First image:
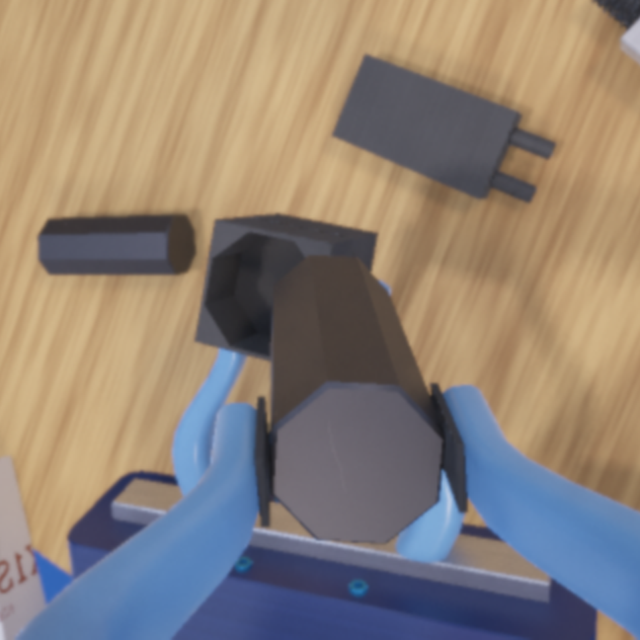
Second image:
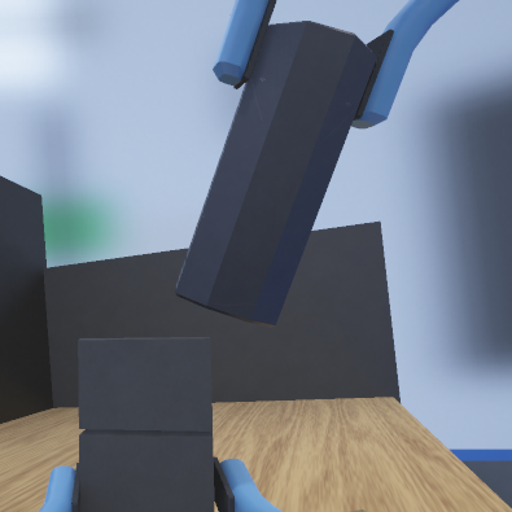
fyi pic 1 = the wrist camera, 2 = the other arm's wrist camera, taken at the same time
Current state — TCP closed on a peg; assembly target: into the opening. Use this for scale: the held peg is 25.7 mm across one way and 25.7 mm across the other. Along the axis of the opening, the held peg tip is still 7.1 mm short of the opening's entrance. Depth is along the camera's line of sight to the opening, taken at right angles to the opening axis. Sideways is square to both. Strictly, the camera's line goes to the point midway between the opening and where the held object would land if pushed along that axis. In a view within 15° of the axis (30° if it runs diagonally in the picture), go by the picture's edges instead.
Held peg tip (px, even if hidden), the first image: [329, 310]
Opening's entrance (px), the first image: [261, 294]
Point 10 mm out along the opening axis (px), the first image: [246, 299]
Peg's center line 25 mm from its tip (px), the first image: [337, 355]
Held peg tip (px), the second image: [222, 309]
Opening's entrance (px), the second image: [148, 337]
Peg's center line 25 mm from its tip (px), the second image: [255, 214]
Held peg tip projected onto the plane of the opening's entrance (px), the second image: [222, 336]
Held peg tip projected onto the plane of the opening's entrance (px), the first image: [337, 305]
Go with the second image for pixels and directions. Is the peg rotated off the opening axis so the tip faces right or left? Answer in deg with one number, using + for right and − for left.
-20
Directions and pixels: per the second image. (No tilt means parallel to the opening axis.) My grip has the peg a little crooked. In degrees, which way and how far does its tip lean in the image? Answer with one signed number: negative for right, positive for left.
20°
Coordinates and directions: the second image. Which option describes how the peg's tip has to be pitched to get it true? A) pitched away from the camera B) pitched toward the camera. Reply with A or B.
B
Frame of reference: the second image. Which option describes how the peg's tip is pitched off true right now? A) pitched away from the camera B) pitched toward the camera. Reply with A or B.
A
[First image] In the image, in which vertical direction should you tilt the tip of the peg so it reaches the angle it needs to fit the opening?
Down
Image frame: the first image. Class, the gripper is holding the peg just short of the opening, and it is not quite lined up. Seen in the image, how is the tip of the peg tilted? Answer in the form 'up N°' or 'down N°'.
up 19°
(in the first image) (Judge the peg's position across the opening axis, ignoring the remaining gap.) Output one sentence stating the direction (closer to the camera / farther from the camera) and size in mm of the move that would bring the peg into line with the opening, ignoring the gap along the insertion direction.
Move it 16.3 mm farther from the camera.
